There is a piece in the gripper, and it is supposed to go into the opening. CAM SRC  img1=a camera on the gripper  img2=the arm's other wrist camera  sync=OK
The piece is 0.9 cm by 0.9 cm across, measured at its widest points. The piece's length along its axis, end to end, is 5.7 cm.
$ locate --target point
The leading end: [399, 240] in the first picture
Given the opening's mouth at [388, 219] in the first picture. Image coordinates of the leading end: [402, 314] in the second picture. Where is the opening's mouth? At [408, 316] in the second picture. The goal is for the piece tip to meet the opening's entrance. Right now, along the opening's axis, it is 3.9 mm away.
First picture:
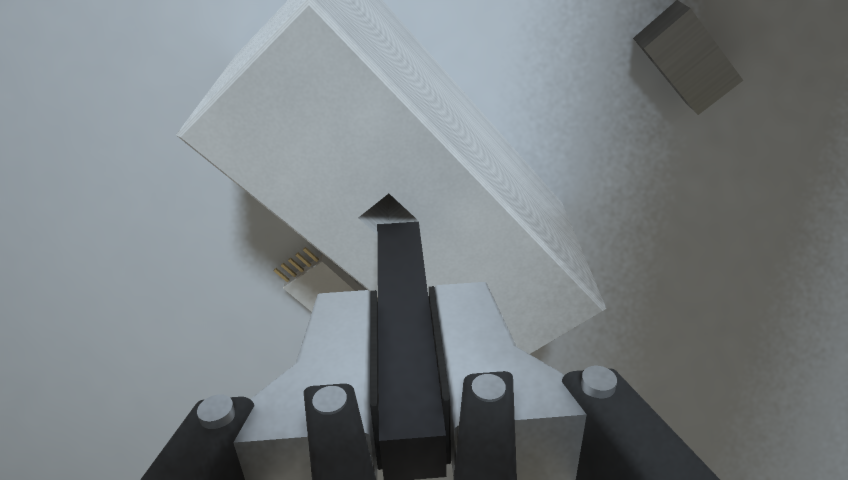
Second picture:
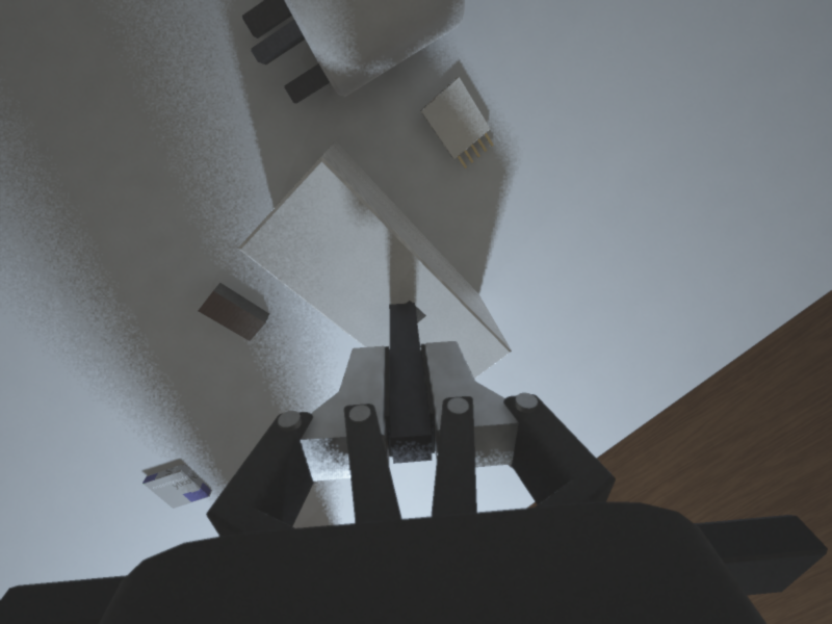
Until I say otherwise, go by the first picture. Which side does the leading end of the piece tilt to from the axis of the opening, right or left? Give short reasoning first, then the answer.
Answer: Leading end at [399, 240]
50 mm back along its center line: [411, 421]
If it were straight, that would be at [396, 431]
The difference has a component of 14.7 px right
At about 6.68 px/mm, that's 14.7 / 6.68 = 2.2 mm
Its rear end leans asin(2.2 / 50) = 3° that way, so its leading end points left
Final answer: left

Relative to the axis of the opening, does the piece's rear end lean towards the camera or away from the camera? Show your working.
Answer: Leading end at [399, 240]
50 mm back along its center line: [411, 421]
If it were straight, that would be at [396, 431]
The difference has a component of 9.5 px towards the camera
At about 4.25 px/mm, that's 9.5 / 4.25 = 2.2 mm
Its rear end leans asin(2.2 / 50) = 3° that way, so its leading end points away from the camera
Final answer: towards

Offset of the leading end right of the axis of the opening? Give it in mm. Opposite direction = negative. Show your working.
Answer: Leading end at [399, 240], opening at [388, 219]
Gap along the axis ≈ 3.9 mm
Pushed straight in, it lands at [399, 230]
Its miss has a component of 11.7 px right
Scale that way ≈ 4.46 px/mm
Offset = 11.7 / 4.46 = 2.6 mm
Final answer: 2.6

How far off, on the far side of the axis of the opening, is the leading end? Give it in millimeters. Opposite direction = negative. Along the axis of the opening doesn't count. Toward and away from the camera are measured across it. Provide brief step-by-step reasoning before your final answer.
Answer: The first picture: leading end at [399, 240], opening at [388, 219]
The second picture: leading end at [402, 314], opening at [408, 316]
Let g be the gap along the axis, d the offset away from the first picture's camera, and s the offset to the right in the first picture
s ≈ 2.6 mm
In the first picture it looks 4.6 mm out along the axis: 0.55 g + 0.84 d - 0.02 s = 4.6
In the second picture it looks -1.0 mm out along the axis: 0.51 g - 0.84 d - 0.17 s = -1.0
Solving: g = 3.9 mm, d = 3.0 mm
Final answer: 3.0
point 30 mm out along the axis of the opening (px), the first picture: [383, 309]
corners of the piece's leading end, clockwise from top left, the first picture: [377, 224], [418, 221], [420, 255], [380, 258]
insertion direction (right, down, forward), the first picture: [-0.02, -0.57, 0.82]
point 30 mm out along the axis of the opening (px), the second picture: [418, 366]
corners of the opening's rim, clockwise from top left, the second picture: [390, 316], [409, 299], [426, 315], [408, 331]
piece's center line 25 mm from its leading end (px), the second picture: [405, 359]
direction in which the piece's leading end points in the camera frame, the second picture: [-0.07, -0.53, 0.84]
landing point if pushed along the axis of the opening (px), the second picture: [401, 309]

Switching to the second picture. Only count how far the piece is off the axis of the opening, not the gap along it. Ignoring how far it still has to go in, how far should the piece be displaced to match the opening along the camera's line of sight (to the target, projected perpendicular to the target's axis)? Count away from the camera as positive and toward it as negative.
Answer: +3.4 mm

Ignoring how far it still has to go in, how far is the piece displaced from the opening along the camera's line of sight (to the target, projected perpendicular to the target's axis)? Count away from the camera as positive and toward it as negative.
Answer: -3.4 mm

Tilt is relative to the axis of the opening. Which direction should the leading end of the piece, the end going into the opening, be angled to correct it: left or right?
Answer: left

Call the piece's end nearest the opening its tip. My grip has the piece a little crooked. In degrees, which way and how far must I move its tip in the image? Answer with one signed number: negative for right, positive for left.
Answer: 3°
